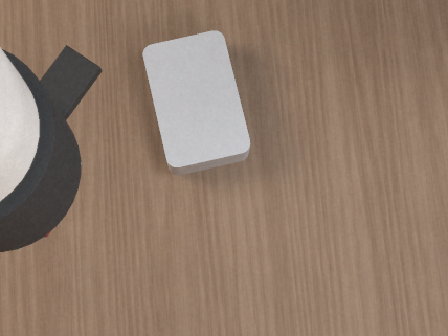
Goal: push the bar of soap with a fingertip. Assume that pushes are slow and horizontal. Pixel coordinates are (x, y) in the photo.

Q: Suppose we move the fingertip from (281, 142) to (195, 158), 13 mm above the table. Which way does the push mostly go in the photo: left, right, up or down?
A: left

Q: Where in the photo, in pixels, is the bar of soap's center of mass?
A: (196, 103)

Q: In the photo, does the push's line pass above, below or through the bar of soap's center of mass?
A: Below it

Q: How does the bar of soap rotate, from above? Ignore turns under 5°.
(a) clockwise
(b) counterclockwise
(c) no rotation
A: a
